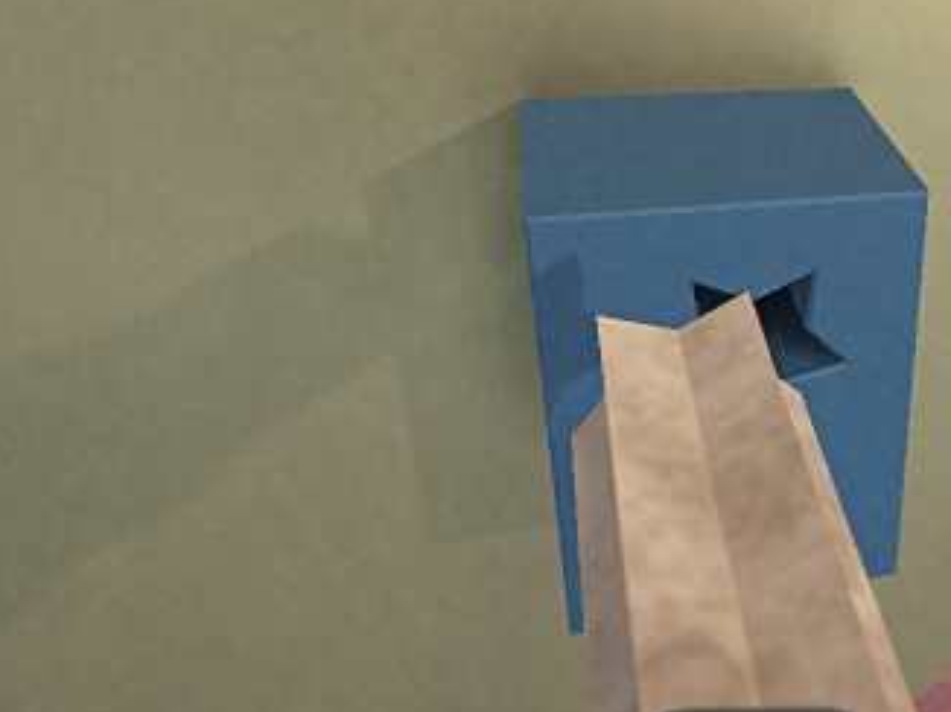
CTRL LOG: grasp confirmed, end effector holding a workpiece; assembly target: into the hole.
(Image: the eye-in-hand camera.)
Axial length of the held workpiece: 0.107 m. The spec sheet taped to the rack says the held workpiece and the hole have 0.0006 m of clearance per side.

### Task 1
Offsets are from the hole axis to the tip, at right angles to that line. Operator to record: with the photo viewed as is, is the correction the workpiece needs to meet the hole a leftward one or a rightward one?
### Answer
Rightward
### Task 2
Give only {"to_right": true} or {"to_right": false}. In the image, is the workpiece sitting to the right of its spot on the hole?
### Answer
{"to_right": false}
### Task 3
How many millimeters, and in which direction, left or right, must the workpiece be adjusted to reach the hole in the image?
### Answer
11.5 mm, right
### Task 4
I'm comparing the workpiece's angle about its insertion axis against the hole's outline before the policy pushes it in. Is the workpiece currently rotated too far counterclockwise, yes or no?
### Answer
Yes.
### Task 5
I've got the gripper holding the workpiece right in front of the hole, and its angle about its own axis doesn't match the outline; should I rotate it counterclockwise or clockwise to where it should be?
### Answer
Rotate it 5° clockwise.
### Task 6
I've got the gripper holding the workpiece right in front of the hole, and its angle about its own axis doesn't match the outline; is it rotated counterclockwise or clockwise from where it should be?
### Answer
It's rotated 5° counterclockwise from where it should be.
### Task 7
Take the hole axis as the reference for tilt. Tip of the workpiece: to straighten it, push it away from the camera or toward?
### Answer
Away
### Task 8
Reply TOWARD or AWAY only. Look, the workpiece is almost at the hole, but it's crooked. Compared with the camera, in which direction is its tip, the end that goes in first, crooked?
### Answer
TOWARD
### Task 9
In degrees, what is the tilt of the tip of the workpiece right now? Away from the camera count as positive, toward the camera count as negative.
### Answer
-2°
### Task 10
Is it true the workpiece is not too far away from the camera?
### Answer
Yes
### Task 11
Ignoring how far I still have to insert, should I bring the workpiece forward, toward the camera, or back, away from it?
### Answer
I should bring it back.
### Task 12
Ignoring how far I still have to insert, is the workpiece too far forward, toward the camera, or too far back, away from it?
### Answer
It's too far forward.
